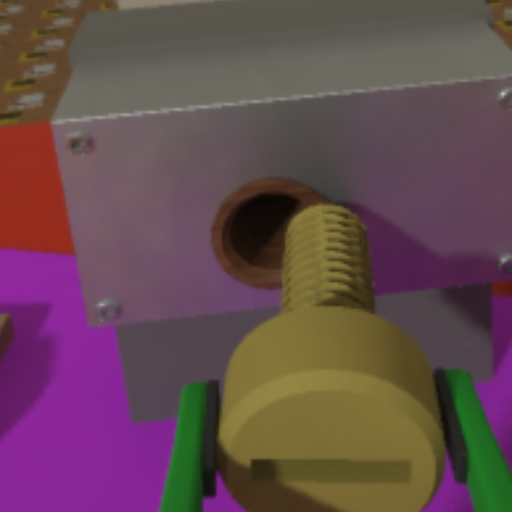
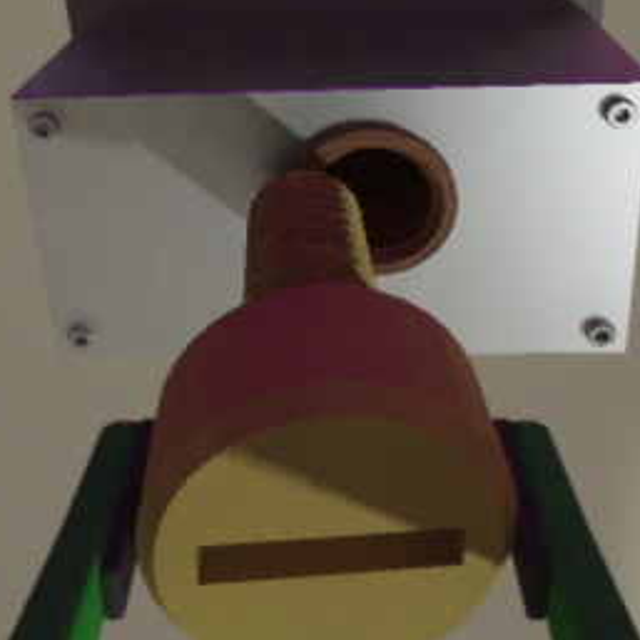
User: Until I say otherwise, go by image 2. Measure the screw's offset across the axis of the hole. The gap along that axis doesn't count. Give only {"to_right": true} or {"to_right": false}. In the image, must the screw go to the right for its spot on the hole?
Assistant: {"to_right": true}

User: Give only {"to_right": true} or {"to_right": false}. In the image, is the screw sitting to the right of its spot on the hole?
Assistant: {"to_right": false}

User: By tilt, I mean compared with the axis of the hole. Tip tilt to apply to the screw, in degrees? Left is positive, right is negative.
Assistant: -6°

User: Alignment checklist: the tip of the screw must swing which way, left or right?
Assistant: right

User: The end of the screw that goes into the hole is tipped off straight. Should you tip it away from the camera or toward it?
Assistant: toward

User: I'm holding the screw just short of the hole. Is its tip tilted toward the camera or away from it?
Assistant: Away from the camera.

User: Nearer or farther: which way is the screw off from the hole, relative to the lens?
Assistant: Farther

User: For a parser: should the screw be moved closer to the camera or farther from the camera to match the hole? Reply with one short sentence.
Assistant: It should be moved closer to the camera.

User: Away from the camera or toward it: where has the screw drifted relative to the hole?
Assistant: Away from it
